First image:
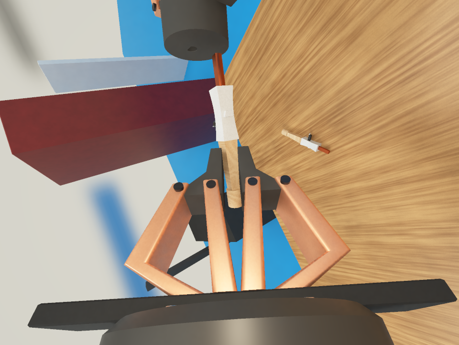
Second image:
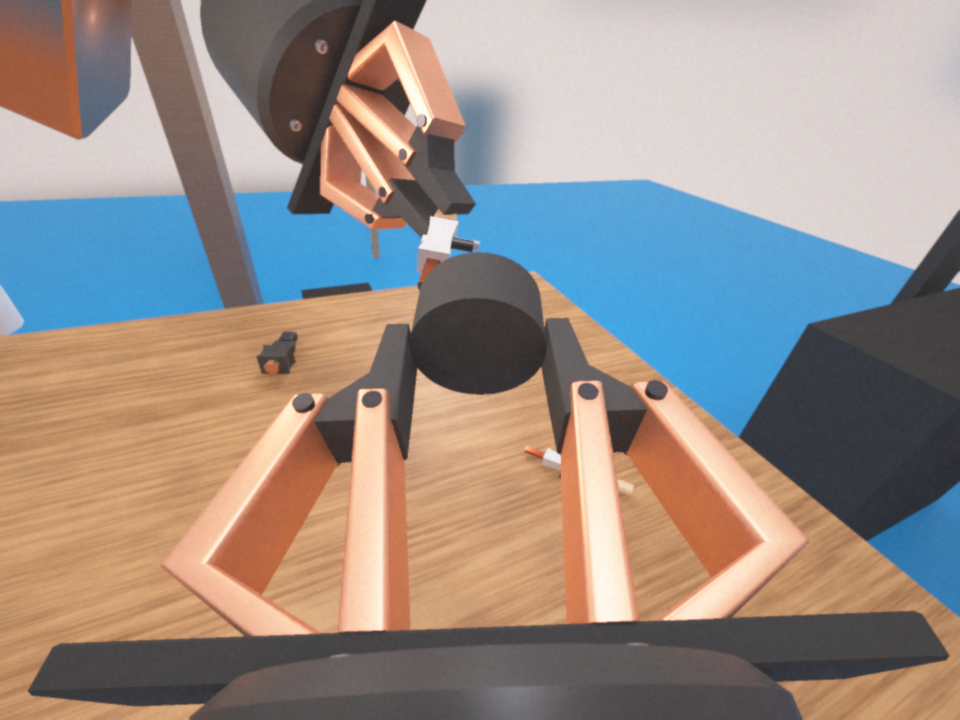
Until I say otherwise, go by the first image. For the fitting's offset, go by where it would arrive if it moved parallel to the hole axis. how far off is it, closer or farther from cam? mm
closer, 16.8 mm
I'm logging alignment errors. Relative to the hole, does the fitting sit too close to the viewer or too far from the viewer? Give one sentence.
It sits too close to the viewer.
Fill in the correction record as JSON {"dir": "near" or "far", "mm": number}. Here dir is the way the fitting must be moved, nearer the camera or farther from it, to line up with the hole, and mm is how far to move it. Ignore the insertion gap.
{"dir": "far", "mm": 16.8}
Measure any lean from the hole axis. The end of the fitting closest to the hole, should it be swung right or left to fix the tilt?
It should be swung right.
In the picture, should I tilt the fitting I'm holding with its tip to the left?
No
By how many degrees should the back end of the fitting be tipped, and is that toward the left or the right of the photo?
4°, toward the left.
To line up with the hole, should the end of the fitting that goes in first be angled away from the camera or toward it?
away
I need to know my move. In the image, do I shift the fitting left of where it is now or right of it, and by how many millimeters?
Left of it, 13.1 mm
